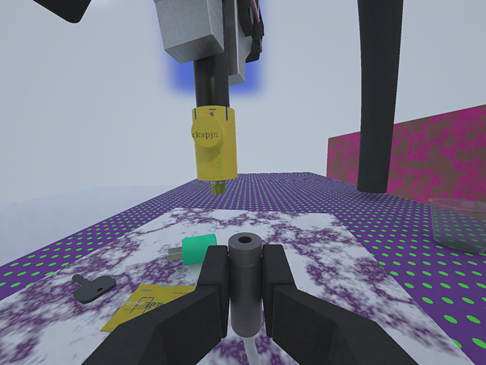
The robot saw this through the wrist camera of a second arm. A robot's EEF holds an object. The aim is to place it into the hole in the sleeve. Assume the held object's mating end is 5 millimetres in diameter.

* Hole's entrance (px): [245, 239]
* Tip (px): [218, 192]
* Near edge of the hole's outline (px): [245, 242]
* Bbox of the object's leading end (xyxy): [211, 191, 225, 194]
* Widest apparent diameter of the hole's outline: 13 px
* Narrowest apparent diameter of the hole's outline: 6 px
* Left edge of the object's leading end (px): [211, 193]
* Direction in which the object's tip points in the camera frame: [0.04, 0.98, 0.17]
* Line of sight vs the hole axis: 61.9°

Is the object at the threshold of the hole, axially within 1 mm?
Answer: No
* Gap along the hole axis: 21.9 mm
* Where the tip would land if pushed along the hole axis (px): [221, 249]

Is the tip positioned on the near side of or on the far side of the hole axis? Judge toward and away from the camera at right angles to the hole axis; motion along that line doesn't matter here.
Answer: Near side

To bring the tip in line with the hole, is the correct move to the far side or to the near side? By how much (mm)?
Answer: 6.5 mm to the far side

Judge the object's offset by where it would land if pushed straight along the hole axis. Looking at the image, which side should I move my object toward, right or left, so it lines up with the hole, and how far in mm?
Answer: Right, 9.5 mm
